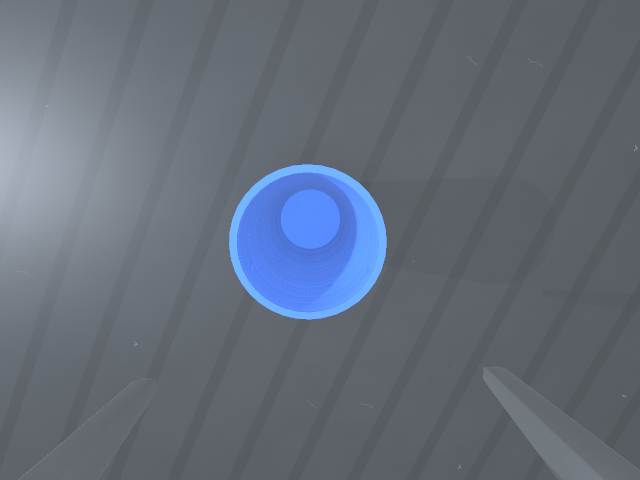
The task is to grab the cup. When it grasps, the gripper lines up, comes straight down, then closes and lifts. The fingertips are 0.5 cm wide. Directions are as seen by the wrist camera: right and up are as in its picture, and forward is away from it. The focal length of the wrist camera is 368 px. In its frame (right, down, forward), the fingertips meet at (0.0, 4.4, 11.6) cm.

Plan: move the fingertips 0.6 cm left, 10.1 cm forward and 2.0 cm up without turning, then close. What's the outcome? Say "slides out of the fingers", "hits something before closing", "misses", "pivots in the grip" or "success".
slides out of the fingers

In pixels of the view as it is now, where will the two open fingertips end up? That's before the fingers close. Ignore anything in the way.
(222, 282) and (397, 276)

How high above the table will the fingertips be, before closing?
6.3 cm
